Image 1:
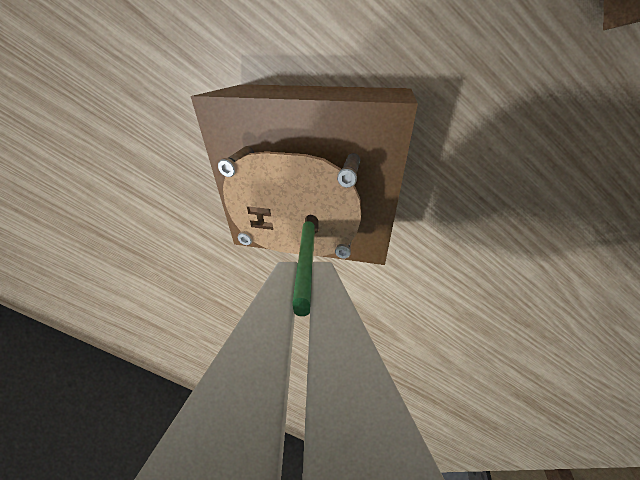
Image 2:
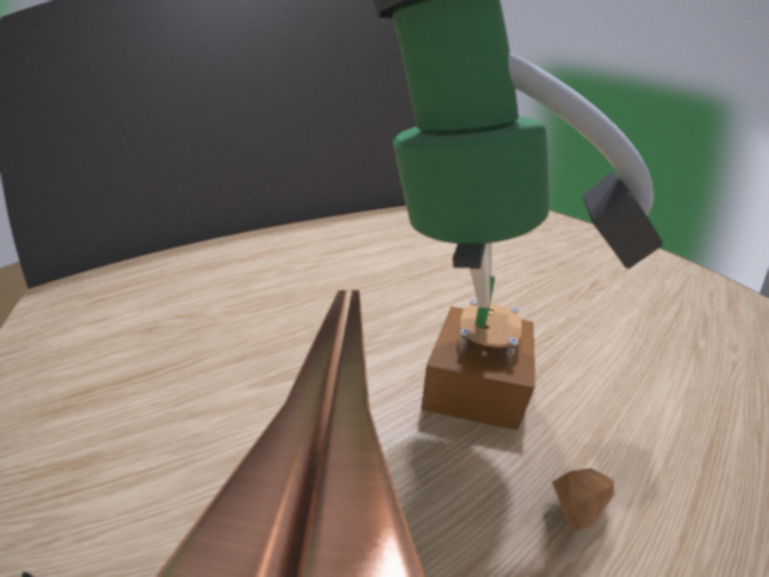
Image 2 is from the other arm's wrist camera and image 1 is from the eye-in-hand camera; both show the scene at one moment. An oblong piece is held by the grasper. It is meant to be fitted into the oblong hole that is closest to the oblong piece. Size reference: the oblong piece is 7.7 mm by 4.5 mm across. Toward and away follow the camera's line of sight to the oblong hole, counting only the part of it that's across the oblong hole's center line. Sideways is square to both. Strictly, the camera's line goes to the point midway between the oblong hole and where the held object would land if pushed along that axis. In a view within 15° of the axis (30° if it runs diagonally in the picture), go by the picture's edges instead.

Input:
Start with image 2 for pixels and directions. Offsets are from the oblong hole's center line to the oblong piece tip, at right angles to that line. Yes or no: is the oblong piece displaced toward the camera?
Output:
No

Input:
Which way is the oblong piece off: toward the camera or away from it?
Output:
Away from the camera, 1.2 mm.

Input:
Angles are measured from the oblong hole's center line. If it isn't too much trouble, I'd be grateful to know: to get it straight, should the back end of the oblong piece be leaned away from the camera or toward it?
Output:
Away

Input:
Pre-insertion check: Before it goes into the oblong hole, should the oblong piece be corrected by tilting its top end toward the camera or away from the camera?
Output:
Its top end should be tilted 12° away from the camera.

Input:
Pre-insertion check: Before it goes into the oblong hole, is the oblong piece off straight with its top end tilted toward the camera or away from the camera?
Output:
Its top end is tilted 12° toward the camera.

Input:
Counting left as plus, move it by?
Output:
-2.3 mm

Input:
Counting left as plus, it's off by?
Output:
2.3 mm
